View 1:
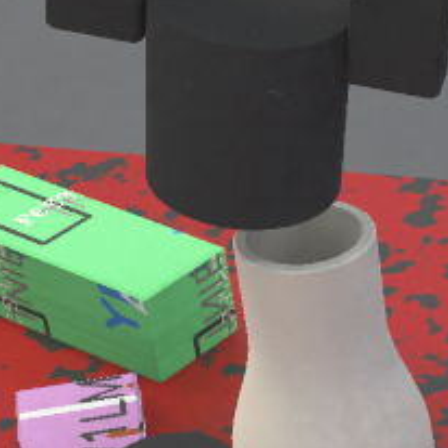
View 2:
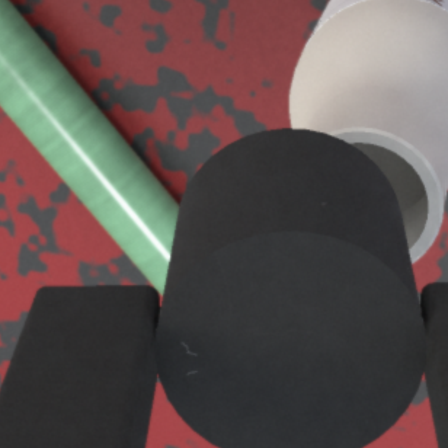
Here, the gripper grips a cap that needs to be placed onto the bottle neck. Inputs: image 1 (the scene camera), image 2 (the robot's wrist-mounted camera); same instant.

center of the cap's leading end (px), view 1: (244, 178)
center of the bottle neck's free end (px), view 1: (304, 233)
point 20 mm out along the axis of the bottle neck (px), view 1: (283, 85)
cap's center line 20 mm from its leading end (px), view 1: (250, 28)
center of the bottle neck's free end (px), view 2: (360, 205)
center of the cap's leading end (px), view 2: (289, 233)
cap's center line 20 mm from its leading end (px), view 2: (290, 332)
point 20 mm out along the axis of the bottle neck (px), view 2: (334, 294)
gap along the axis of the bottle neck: 7.5 mm
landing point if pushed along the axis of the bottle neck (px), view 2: (301, 203)
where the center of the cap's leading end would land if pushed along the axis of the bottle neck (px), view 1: (252, 232)

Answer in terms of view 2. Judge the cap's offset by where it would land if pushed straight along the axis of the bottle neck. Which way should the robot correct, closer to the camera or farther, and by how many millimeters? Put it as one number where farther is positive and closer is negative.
-2.0 mm

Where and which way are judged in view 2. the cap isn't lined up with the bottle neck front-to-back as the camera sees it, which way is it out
back, away from the camera

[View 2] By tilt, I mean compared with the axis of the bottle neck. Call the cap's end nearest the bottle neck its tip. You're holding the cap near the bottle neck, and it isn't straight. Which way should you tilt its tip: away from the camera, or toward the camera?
toward

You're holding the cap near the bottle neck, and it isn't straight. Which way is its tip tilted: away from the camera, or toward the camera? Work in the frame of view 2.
away

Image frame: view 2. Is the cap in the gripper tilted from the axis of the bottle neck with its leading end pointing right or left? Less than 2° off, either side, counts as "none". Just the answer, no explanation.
left

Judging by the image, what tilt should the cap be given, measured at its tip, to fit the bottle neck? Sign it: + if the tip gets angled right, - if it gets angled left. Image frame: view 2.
10°

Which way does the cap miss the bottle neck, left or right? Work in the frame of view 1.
left

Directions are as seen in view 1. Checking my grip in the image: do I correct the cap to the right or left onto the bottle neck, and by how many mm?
Right, 6.1 mm
